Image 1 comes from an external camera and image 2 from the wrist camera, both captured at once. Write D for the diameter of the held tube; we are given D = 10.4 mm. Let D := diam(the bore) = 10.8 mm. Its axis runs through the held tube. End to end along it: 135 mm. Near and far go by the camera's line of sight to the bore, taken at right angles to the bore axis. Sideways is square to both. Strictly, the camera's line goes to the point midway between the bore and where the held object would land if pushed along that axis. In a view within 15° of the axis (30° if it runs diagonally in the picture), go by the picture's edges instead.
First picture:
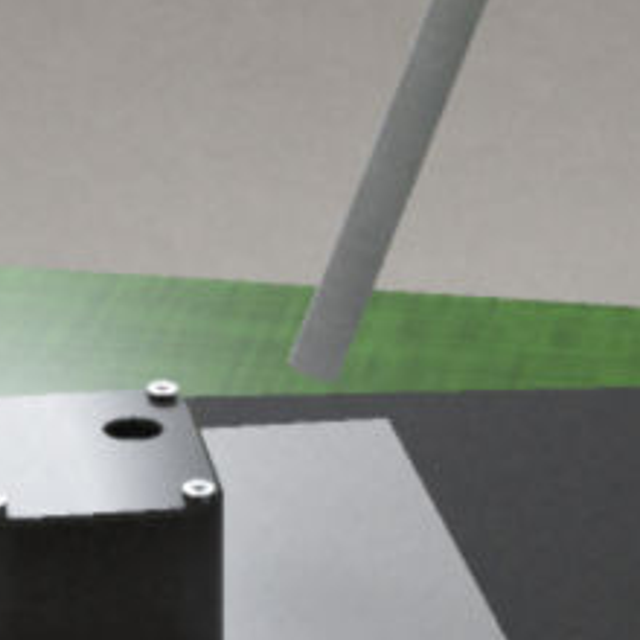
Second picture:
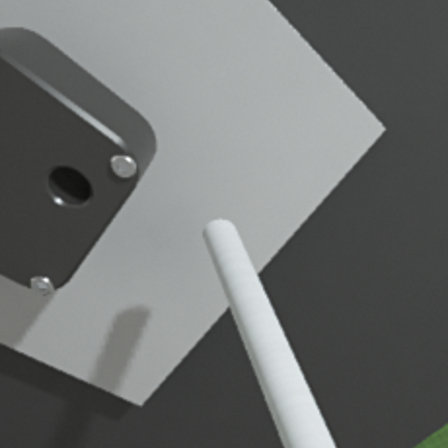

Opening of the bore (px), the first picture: (132, 428)
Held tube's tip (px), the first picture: (312, 370)
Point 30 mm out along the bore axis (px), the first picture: (131, 285)
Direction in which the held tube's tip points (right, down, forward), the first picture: [-0.32, 0.90, 0.31]
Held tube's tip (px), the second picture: (219, 233)
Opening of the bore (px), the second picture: (69, 187)
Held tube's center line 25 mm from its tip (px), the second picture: (240, 284)
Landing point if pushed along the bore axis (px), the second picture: (220, 229)
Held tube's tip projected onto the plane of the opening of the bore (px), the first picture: (312, 385)
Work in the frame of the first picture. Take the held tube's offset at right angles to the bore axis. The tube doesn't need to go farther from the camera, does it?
No, it doesn't.
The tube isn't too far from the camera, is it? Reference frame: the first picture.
Yes, it is.
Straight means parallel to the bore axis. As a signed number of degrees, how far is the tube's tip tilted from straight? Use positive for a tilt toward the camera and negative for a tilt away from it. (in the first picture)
+4°
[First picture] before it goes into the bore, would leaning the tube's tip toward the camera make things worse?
yes
